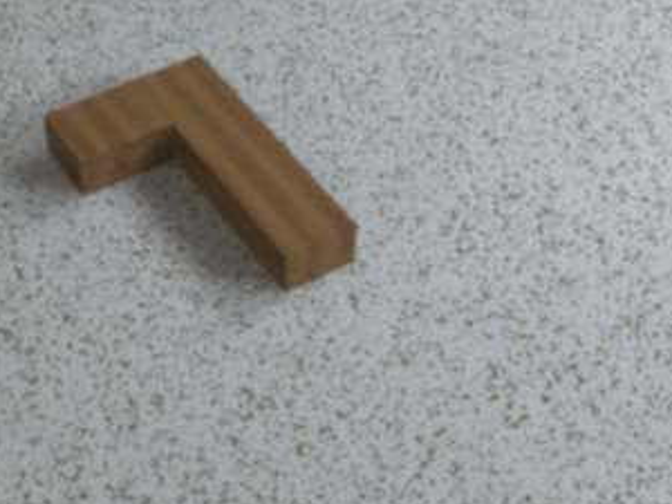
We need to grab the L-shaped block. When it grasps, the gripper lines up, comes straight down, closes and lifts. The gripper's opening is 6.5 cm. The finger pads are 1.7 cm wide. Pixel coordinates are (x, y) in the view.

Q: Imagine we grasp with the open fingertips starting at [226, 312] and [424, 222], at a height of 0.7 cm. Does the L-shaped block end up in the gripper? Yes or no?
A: Yes
